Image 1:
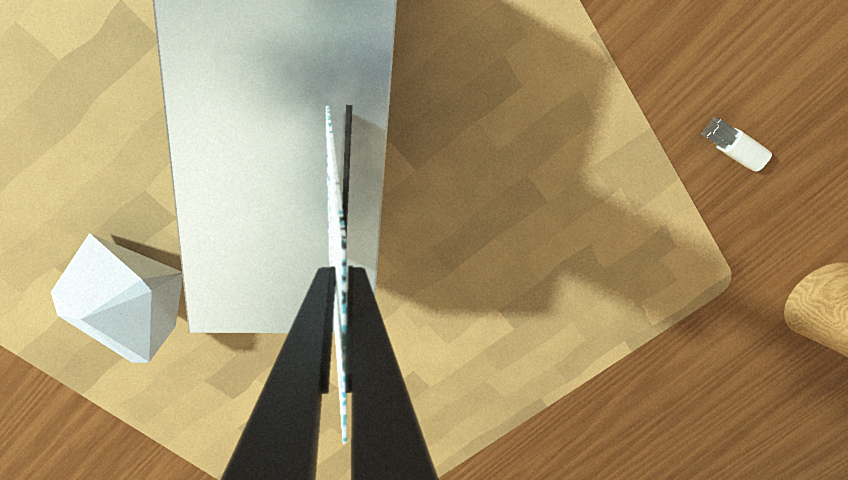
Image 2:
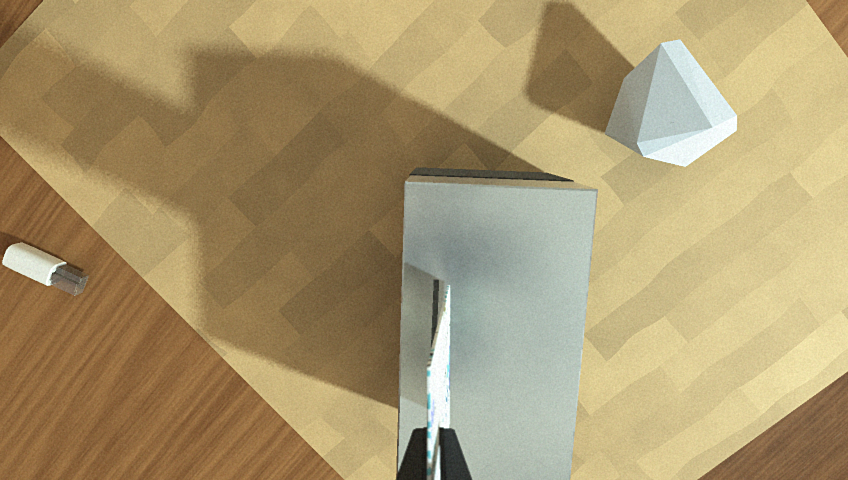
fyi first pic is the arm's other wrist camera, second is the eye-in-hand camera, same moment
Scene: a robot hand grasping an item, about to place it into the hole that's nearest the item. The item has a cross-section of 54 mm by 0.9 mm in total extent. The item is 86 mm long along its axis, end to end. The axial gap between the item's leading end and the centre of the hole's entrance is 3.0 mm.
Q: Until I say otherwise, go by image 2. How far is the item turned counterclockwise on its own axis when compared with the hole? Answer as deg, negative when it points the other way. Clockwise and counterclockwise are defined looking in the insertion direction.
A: 2
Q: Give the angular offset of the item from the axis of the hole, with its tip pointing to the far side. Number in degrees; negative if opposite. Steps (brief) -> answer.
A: If it were straight, the item would be seen about 22° from end-on
It's seen about 19° from end-on
Its tail end leans 22 - 19 = 3° to the near side, so its tip points to the far side
Answer: 3
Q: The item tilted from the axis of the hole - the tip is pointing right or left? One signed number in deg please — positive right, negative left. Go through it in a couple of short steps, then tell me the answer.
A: Tip at (448, 355)
50 mm back along its center line: (439, 412)
If it were straight, that would be at (450, 422)
The difference has a component of 10.9 px left
At about 3.48 px/mm, that's 10.9 / 3.48 = 3.1 mm
Its tail end leans asin(3.1 / 50) = 4° that way, so its tip points right
Answer: 4
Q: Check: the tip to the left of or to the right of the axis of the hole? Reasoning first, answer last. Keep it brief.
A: Tip at (448, 355), hole at (433, 349)
Gap along the axis ≈ 3.0 mm
Pushed straight in, it lands at (448, 351)
Its miss has a component of 14.8 px right
Scale that way ≈ 2.6 px/mm
Offset = 14.8 / 2.6 = 5.7 mm
Answer: right
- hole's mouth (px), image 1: (346, 184)
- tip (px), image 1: (329, 184)
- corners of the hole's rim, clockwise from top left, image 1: (346, 105), (352, 106), (345, 254), (340, 254)
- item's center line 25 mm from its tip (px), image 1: (332, 218)
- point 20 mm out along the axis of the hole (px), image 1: (345, 207)
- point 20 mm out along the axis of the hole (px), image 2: (432, 370)
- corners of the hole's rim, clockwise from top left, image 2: (433, 280), (439, 280), (433, 414), (428, 414)
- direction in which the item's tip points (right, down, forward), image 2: [0.09, -0.13, 0.99]
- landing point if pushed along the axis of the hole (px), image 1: (329, 181)
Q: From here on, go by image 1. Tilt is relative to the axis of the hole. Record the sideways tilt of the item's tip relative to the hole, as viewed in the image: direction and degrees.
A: Left, 4°
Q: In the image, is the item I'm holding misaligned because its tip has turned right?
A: No
